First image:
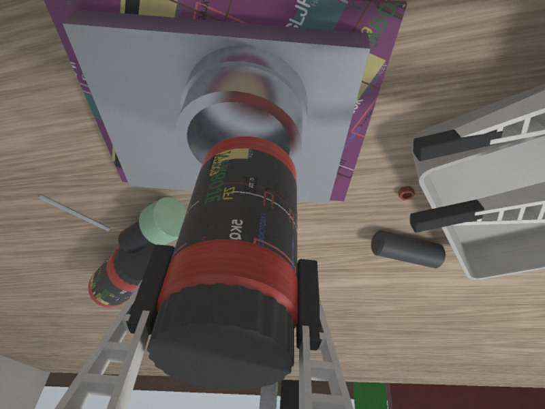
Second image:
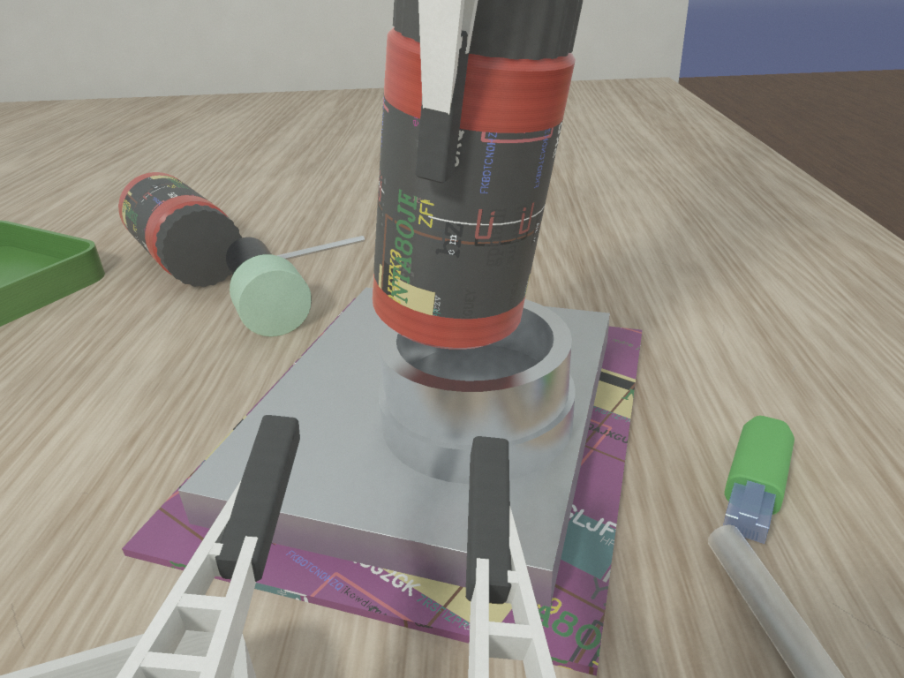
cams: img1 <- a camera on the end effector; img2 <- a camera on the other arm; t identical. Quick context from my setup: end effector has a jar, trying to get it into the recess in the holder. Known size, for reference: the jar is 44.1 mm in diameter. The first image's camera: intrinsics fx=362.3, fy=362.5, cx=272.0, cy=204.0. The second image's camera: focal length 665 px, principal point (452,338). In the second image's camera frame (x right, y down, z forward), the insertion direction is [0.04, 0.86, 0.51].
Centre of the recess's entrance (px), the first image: (238,145)
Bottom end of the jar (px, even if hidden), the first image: (249,174)
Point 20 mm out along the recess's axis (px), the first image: (232,176)
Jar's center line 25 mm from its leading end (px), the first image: (243,211)
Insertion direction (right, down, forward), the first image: [0.08, -0.79, 0.61]
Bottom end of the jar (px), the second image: (446,309)
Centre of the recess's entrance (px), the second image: (474,336)
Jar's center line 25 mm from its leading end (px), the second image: (456,232)
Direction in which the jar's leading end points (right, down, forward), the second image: [-0.12, 0.81, 0.57]
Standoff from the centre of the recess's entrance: 1.22 cm
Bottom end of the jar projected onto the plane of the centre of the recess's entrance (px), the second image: (448,344)
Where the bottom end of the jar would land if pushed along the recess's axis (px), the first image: (252,156)
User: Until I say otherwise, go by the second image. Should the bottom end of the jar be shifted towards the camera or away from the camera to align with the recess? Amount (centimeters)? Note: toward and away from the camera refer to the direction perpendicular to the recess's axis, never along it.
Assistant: 0.42 cm away
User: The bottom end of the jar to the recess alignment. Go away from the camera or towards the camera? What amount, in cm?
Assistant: 0.42 cm away
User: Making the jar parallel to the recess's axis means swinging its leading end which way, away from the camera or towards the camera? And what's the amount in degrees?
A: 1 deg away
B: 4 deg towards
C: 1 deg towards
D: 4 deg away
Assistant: B
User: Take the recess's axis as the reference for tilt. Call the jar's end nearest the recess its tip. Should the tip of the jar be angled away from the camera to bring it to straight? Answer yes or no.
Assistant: no
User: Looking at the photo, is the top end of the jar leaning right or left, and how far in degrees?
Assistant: Right, 9°
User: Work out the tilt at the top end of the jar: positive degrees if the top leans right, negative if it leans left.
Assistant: +9°
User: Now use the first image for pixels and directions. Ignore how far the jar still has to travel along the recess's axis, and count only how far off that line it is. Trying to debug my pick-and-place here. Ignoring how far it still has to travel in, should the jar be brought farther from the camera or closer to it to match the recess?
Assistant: Closer
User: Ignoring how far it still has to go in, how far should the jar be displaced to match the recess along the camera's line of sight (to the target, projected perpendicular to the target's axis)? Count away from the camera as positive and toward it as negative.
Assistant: -5.4 mm
